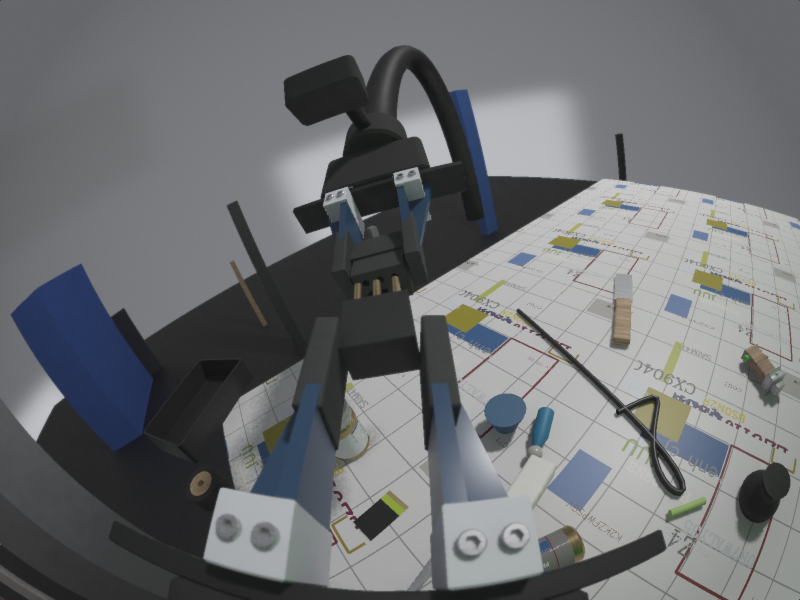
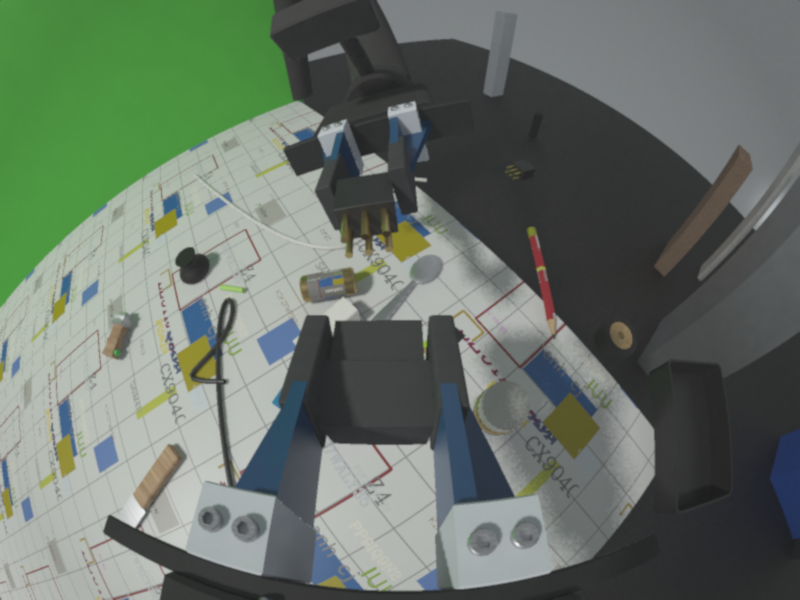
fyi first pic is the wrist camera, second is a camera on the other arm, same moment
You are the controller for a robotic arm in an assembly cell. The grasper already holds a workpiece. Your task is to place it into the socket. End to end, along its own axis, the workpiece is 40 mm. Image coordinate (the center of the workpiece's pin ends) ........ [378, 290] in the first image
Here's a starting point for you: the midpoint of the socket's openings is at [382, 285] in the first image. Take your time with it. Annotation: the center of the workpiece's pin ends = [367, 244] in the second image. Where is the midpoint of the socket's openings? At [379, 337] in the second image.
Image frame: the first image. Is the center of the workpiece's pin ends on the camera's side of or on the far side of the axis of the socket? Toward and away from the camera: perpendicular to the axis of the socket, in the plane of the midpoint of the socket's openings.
Camera's side
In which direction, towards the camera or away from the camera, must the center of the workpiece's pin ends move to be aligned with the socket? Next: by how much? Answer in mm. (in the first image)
Away, 18.8 mm
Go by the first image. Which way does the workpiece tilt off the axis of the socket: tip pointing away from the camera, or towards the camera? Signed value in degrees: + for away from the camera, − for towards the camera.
1.7
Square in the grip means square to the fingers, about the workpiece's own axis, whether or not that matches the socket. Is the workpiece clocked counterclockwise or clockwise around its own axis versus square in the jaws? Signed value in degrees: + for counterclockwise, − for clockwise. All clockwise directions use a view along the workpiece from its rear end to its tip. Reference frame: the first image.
8.4
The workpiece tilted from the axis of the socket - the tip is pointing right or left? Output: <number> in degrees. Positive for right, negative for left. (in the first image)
-3.8
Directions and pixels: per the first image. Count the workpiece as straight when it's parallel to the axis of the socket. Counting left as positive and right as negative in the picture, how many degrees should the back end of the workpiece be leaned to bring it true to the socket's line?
3.8°
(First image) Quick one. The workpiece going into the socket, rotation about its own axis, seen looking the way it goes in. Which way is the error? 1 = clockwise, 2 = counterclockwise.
1
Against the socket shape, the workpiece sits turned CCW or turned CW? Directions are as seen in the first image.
CW
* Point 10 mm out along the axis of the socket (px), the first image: [381, 297]
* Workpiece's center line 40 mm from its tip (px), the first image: [382, 359]
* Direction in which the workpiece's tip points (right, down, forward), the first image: [-0.08, -0.59, 0.80]
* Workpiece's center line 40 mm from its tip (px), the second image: [366, 190]
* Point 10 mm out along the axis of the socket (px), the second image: [380, 314]
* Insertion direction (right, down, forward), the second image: [0.01, 0.78, -0.63]
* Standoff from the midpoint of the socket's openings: 29.7 mm
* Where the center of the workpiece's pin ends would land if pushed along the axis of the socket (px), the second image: [361, 306]
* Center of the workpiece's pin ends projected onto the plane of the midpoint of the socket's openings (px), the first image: [380, 255]
